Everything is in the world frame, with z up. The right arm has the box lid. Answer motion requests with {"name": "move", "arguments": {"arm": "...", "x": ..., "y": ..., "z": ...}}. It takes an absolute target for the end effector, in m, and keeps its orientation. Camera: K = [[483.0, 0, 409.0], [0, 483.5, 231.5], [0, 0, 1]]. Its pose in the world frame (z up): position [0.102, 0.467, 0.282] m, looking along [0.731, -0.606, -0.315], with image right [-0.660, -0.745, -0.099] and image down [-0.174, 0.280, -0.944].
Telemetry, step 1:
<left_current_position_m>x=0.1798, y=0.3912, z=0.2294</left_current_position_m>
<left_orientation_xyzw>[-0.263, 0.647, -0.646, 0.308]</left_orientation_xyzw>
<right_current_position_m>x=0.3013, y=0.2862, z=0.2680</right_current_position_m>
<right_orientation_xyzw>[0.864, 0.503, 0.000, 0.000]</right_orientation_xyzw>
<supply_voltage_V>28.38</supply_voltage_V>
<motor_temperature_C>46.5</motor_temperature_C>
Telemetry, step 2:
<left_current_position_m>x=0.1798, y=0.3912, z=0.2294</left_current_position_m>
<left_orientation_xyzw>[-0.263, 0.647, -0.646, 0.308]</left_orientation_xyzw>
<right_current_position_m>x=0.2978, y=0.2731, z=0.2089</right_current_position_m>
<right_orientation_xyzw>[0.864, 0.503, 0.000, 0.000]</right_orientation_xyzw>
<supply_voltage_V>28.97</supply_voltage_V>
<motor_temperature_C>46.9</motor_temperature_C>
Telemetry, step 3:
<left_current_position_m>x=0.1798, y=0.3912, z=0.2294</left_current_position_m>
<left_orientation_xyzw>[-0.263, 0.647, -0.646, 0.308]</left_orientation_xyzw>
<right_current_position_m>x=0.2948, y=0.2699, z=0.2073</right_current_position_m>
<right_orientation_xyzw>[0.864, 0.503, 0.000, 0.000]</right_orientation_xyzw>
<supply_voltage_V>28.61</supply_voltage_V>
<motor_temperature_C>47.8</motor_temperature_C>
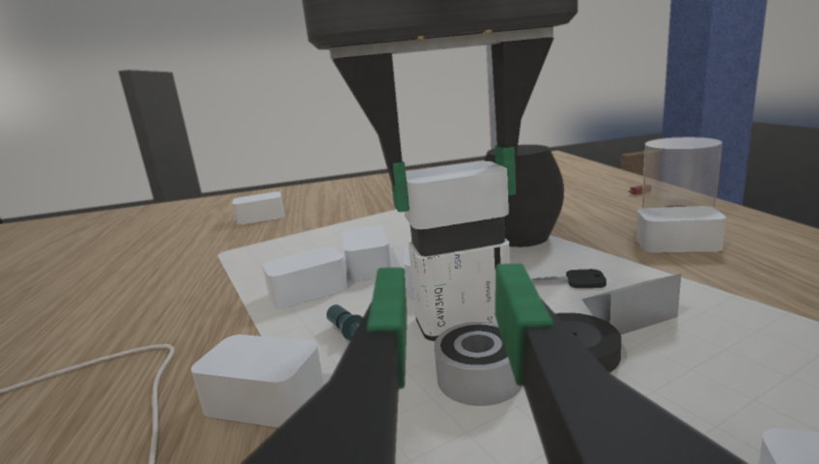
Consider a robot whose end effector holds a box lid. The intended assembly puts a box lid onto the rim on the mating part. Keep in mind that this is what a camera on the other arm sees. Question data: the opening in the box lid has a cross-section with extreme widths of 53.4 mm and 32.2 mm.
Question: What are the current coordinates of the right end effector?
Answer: x=0.2948, y=0.2699, z=0.2073
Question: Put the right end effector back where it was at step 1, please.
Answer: {"name": "move", "arguments": {"arm": "right", "x": 0.3013, "y": 0.2862, "z": 0.2680}}
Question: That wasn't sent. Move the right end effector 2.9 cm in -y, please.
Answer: {"name": "move", "arguments": {"arm": "right", "x": 0.2948, "y": 0.2409, "z": 0.2073}}
